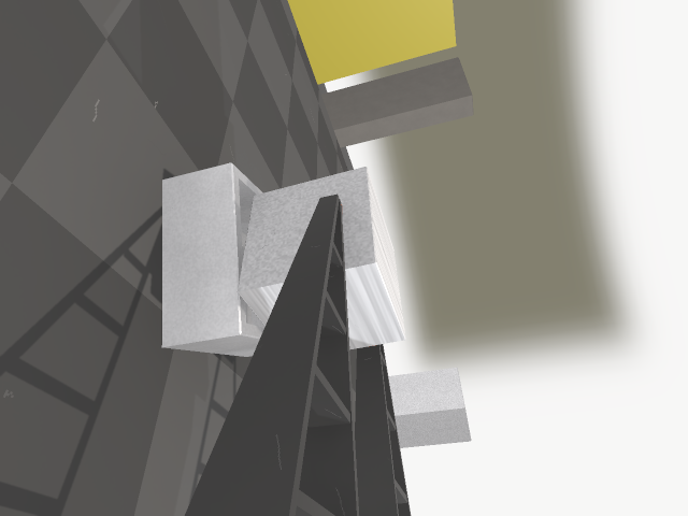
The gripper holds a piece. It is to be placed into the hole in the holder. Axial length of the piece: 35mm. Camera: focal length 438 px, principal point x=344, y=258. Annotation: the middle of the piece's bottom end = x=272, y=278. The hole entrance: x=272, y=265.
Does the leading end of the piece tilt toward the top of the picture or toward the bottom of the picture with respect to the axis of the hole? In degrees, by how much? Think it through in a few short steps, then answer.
Leading end at x=272, y=278
30 mm back along its center line: x=370, y=257
If it were straight, that would be at x=370, y=260
The difference has a component of 2.8 px toward the top of the picture
At about 3.52 px/mm, that's 2.8 / 3.52 = 0.8 mm
Its rear end leans asin(0.8 / 30) = 2° that way, so its leading end points toward the bottom of the picture
Answer: down, 2°
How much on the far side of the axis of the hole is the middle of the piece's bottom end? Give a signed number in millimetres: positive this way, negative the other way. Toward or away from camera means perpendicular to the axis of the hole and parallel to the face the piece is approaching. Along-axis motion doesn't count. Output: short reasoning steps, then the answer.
Leading end at x=272, y=278, hole at x=272, y=265
Gap along the axis ≈ 2.0 mm
Pushed straight in, it lands at x=266, y=279
Its miss has a component of 9.1 px nearer to the camera
Scale that way ≈ 1.21 px/mm
Offset = 9.1 / 1.21 = 7.5 mm
Answer: -7.5
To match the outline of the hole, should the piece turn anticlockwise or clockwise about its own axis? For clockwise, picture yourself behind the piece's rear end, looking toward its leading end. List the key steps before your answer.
Across its leading end, its midline runs from x=267, y=329 to x=277, y=235
Matched to the hole, that would run from x=278, y=338 to x=267, y=223
So it's rolled about 24° clockwise
Answer: anticlockwise
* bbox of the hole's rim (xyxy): [238, 177, 301, 337]
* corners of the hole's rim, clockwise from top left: x=238, y=177, x=290, y=226, x=301, y=337, x=246, y=323
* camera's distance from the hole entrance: 14.0 cm
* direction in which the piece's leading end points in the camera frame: [-0.96, 0.21, 0.20]
